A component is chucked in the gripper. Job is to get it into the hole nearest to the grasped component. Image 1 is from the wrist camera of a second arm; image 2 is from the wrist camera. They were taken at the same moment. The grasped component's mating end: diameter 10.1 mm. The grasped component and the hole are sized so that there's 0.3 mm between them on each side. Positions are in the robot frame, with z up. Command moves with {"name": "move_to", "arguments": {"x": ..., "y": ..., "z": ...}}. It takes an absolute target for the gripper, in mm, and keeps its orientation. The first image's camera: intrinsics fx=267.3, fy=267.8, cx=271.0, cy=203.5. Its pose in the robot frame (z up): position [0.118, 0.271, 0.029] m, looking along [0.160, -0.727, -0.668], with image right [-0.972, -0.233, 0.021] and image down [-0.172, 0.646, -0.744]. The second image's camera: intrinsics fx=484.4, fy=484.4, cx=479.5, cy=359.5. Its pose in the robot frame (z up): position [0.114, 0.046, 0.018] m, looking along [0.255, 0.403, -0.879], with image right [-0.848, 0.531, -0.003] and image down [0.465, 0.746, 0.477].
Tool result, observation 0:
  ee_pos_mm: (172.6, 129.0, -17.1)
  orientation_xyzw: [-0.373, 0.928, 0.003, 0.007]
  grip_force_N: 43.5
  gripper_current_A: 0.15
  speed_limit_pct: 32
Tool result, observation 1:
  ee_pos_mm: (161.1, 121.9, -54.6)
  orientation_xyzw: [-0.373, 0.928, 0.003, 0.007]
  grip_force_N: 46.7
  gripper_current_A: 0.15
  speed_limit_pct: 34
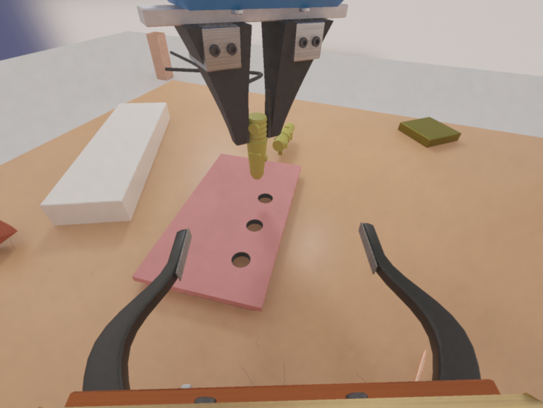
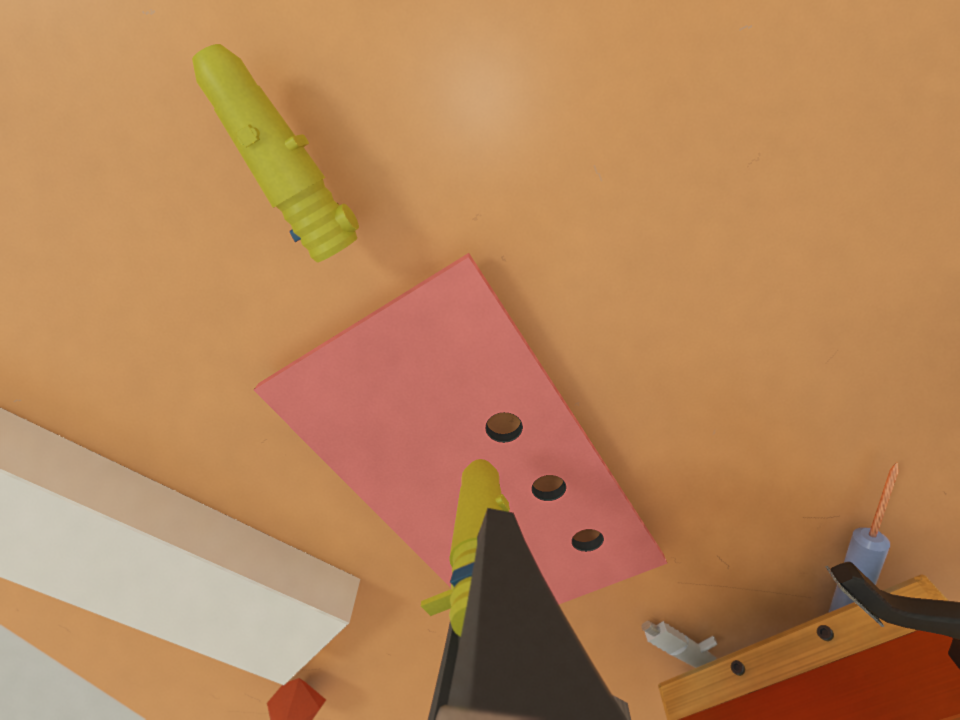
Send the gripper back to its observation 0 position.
{"name": "move_to", "arguments": {"x": 172.6, "y": 129.0, "z": -17.1}}
